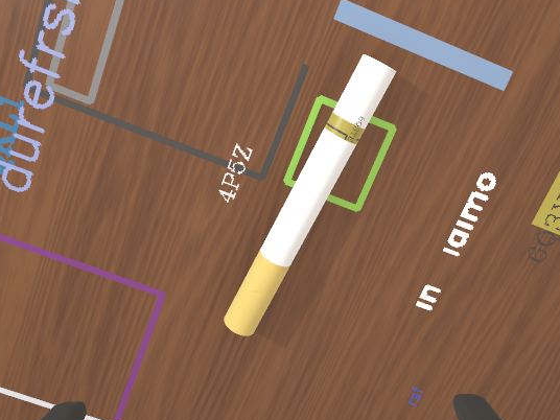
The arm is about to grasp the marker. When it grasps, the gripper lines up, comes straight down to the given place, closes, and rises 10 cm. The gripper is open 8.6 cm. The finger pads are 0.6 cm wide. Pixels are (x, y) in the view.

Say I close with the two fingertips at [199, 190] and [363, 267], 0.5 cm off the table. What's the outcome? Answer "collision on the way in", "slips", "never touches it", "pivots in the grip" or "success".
success
